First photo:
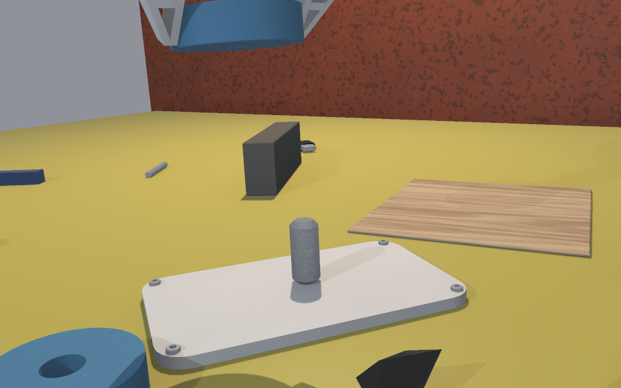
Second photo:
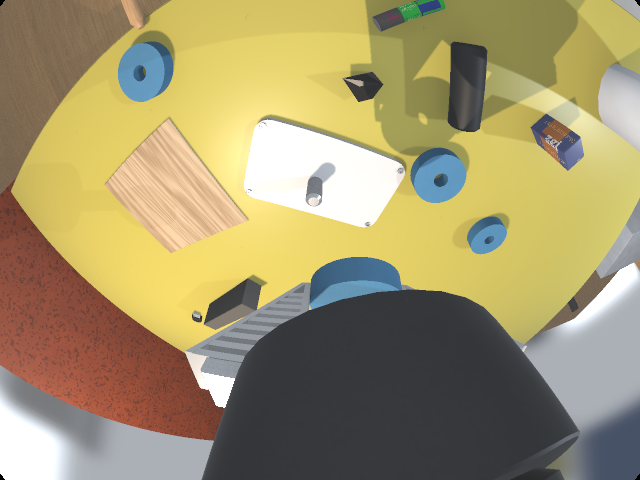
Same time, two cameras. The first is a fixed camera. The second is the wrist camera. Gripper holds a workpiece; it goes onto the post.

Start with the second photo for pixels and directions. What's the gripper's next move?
Tilt the workpiece's rear end 3 deg toward the viewer, pivoting on its leading end. Shift the workpiece 23.6 mm to the left. Then guide it straight on.
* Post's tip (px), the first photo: (303, 219)
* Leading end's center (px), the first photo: (238, 46)
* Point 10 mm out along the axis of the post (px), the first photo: (302, 194)
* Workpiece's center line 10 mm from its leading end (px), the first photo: (235, 14)
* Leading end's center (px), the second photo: (355, 283)
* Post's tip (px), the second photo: (313, 201)
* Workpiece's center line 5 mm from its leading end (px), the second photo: (356, 292)
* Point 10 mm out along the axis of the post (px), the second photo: (312, 211)
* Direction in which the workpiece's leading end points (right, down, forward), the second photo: [0.03, -0.75, 0.66]
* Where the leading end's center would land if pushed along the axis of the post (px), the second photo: (348, 202)
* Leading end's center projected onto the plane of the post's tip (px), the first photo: (252, 234)

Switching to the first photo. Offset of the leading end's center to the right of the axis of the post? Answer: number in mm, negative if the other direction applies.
-19.1
